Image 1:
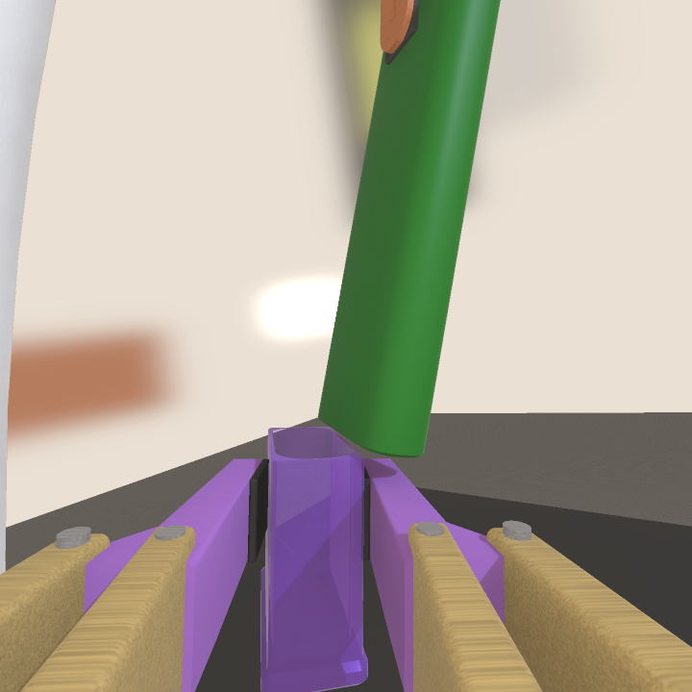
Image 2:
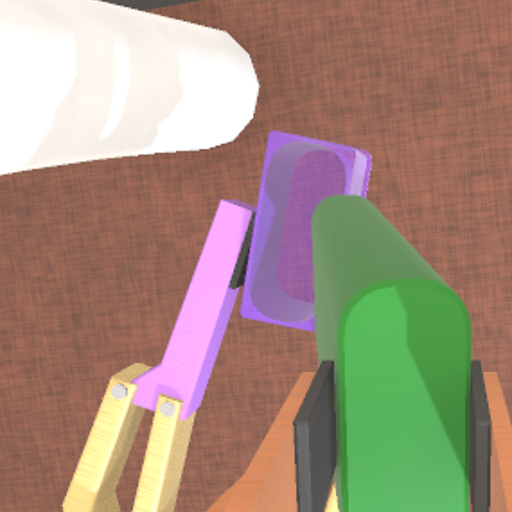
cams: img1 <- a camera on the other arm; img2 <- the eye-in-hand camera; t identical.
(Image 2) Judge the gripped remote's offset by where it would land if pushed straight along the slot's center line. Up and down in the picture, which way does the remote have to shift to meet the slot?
Up
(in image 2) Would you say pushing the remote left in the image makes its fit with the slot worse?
No
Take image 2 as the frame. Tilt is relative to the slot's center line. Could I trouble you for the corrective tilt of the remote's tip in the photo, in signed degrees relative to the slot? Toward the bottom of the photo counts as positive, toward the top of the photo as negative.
+5°
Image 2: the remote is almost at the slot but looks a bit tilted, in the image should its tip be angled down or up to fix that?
its tip should be angled down.
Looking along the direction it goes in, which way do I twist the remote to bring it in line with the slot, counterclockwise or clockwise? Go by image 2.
Twist it 12° clockwise.
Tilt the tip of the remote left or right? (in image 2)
Right
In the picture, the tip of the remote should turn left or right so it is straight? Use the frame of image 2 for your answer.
right
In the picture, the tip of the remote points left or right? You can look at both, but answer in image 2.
left
